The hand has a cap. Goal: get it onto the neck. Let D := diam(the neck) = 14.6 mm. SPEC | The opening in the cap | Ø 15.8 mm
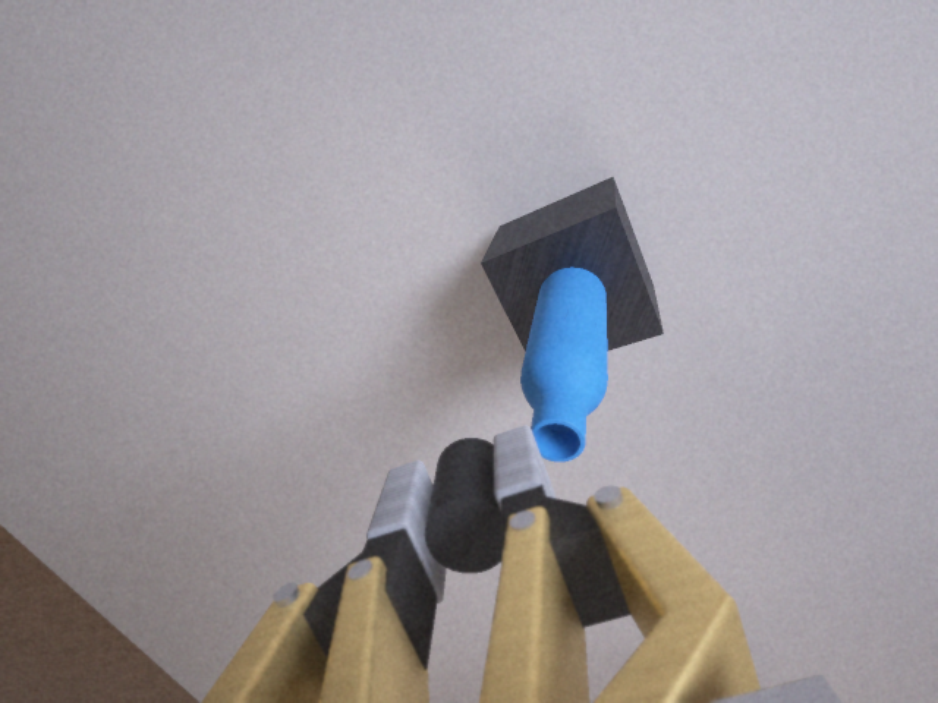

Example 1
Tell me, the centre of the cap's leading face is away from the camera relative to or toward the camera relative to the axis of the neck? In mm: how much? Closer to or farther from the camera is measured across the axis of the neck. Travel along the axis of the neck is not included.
away, 11 mm
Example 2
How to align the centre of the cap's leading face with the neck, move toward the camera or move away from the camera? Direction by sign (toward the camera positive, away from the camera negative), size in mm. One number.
11
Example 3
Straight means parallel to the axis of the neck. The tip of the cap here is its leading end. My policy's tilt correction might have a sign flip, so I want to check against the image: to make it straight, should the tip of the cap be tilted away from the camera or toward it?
The tip should be tilted toward the camera.
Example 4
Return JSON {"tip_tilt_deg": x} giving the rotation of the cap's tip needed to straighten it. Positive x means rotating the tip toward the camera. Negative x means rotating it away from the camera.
{"tip_tilt_deg": 16}
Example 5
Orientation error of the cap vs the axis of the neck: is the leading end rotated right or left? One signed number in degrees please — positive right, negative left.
-8
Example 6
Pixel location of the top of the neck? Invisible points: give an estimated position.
[556, 441]
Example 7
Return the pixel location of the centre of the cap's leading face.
[472, 469]
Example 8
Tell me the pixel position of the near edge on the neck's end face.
[562, 420]
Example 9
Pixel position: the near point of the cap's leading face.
[476, 437]
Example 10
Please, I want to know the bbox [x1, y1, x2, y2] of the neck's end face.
[528, 419, 585, 462]
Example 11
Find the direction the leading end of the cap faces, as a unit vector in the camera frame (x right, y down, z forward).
[0.03, -0.28, 0.96]
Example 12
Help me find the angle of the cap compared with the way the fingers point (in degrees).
0°
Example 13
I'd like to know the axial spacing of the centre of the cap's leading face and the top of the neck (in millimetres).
6 mm
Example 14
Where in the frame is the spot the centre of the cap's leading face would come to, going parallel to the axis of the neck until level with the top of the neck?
[476, 454]
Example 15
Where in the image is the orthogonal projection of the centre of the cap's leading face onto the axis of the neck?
[555, 456]
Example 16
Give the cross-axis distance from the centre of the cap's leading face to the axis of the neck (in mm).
23 mm
